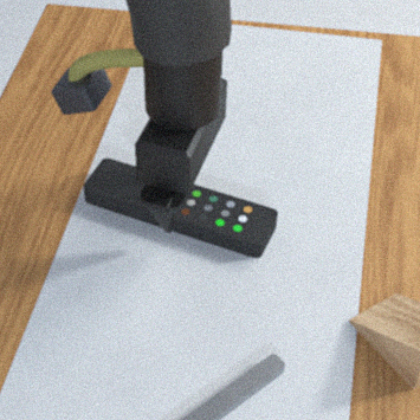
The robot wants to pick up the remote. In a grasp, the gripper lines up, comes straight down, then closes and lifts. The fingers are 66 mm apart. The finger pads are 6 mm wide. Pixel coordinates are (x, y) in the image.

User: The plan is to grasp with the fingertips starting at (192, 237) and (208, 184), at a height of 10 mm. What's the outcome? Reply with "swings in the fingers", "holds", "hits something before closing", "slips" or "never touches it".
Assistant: holds
